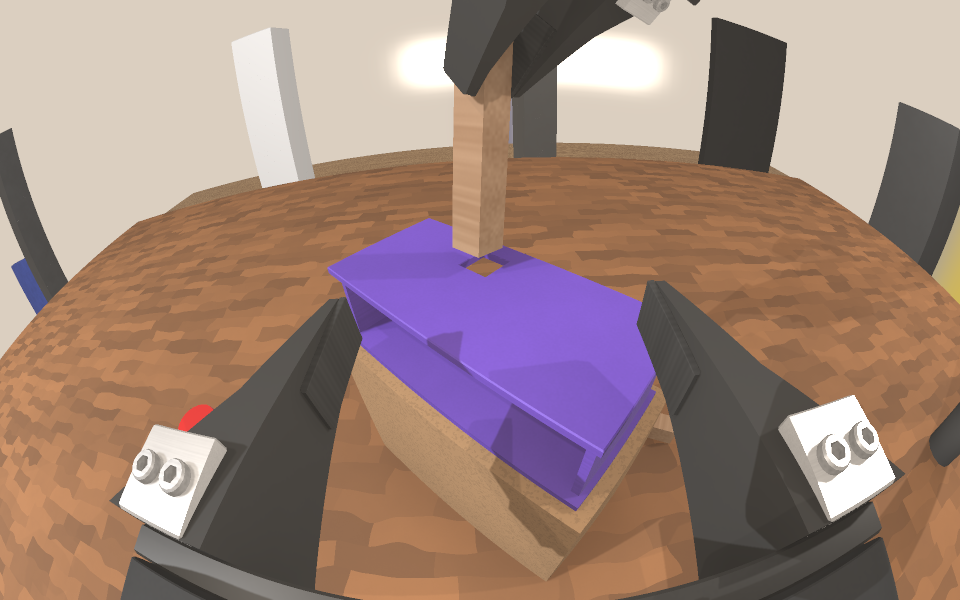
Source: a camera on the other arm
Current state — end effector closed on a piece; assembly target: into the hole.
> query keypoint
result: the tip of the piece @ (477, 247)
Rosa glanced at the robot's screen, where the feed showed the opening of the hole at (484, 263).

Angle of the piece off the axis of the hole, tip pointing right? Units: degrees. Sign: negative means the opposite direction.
-5
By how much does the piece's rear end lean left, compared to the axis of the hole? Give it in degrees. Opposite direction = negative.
-5
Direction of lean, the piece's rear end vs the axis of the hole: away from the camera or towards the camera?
away
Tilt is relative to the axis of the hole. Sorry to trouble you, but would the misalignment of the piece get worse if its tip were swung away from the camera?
No
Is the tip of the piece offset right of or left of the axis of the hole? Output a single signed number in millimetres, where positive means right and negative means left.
-2.0
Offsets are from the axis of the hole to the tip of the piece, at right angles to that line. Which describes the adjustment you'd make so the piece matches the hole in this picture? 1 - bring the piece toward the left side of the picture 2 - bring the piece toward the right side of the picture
2
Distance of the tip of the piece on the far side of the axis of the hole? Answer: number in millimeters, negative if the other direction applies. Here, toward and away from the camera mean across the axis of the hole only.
+0.4
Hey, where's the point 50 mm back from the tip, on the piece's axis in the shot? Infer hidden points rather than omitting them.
(482, 104)
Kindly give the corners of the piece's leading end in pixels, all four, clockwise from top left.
(452, 247), (476, 238), (502, 247), (478, 257)
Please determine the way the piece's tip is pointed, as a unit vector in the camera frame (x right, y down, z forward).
[-0.03, 0.86, 0.52]
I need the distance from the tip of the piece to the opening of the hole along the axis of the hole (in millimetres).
6.4 mm
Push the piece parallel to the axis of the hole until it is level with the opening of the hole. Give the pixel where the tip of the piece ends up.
(478, 262)
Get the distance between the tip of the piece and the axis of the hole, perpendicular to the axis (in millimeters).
2.1 mm
